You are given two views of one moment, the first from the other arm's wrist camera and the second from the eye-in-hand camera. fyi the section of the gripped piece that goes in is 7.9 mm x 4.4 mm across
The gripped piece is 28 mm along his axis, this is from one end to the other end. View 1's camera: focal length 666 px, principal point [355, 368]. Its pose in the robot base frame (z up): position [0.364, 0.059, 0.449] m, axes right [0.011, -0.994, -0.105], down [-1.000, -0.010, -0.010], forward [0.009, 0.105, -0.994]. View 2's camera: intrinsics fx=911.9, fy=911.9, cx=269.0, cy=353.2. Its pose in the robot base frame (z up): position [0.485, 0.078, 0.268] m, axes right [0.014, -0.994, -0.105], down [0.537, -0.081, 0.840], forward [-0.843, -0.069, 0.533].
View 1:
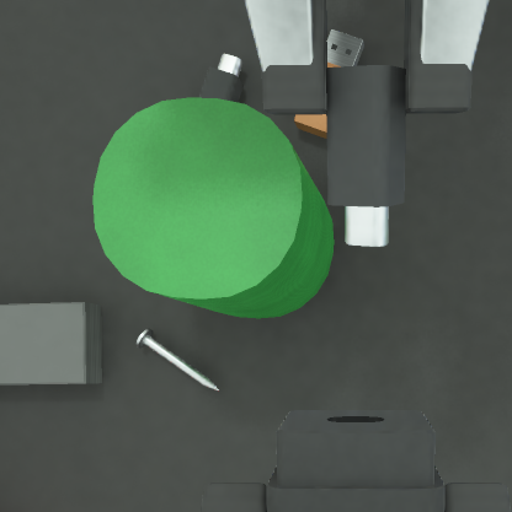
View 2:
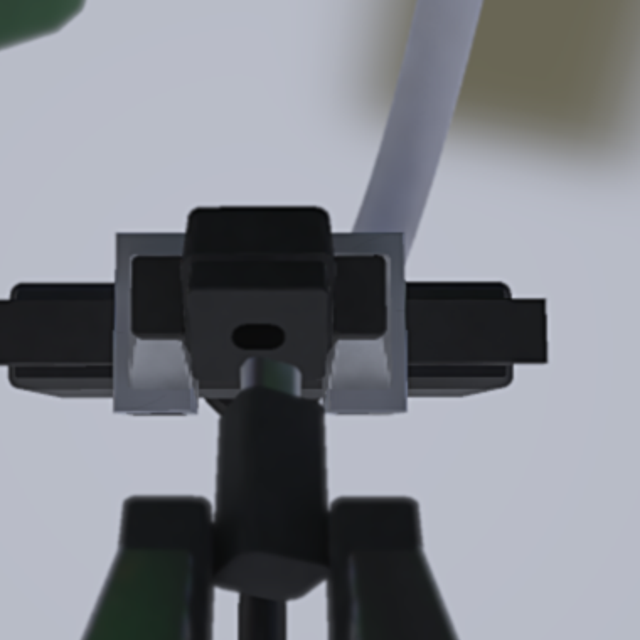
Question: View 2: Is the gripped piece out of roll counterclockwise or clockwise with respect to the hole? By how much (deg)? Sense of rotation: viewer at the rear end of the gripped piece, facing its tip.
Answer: clockwise, 26°
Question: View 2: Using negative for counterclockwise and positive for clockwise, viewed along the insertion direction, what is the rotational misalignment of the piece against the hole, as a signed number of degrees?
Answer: +26°
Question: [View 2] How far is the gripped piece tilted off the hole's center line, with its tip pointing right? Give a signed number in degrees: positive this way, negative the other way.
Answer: 0
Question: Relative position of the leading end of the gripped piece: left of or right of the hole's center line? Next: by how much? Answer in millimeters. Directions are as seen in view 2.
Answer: right, 2 mm
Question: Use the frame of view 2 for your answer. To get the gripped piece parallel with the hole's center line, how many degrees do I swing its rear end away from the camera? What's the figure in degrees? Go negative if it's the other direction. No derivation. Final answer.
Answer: -14
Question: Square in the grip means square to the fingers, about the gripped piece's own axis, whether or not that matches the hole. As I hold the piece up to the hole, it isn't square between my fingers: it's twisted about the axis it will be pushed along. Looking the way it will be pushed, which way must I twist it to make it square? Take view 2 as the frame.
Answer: Counterclockwise
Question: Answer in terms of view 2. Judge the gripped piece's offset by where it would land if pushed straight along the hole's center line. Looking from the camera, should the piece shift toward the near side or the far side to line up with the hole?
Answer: Far side
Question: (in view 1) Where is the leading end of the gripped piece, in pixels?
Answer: [366, 244]
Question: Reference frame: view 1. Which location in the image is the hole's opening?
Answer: [355, 419]
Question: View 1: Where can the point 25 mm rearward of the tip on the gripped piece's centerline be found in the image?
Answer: [366, 90]
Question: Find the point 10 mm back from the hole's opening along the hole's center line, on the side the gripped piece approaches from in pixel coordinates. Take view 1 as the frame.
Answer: [355, 355]
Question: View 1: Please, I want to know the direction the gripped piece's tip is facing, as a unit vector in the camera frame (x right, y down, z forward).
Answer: [0.01, 0.94, 0.33]
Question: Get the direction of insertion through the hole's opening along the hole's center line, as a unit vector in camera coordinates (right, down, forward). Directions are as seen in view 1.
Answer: [0.00, 1.00, 0.09]
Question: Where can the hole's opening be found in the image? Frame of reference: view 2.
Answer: [258, 337]
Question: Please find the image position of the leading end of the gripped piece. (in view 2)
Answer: [271, 370]
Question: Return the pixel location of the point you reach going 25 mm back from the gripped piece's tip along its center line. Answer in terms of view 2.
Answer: [270, 550]
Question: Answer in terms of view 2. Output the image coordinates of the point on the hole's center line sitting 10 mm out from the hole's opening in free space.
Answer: [258, 375]
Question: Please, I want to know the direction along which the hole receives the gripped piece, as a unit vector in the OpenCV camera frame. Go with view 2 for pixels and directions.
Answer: [0.00, -0.62, 0.79]
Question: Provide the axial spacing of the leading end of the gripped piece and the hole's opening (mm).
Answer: 29 mm
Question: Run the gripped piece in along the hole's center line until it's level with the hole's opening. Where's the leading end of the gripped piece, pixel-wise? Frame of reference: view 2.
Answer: [270, 252]
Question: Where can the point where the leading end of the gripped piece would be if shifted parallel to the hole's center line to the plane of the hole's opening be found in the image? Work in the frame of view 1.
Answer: [366, 404]
